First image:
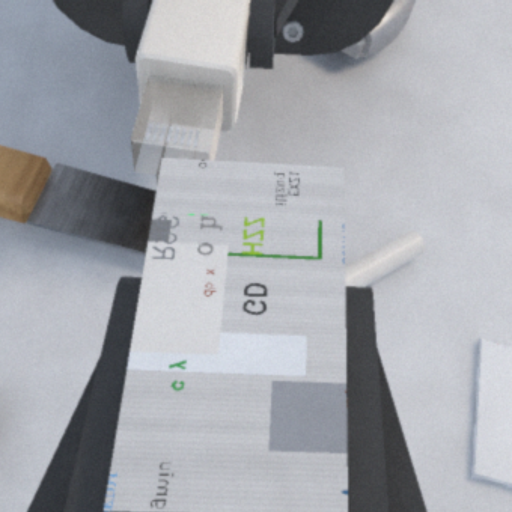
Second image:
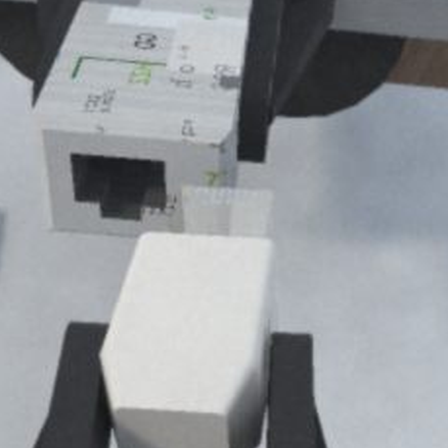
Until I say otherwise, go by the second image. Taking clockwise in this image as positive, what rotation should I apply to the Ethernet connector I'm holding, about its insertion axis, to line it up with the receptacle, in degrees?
+3.9°
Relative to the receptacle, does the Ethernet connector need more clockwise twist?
Yes.
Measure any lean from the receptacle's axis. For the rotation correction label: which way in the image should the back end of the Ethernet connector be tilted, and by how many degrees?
Right, 3.1°
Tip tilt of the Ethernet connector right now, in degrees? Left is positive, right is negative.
-3.1°
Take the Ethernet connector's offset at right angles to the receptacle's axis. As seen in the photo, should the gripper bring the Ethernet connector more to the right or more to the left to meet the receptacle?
It should bring it more to the left.
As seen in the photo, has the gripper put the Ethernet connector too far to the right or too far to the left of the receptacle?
It has put it too far to the right.
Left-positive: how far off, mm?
-14.3 mm
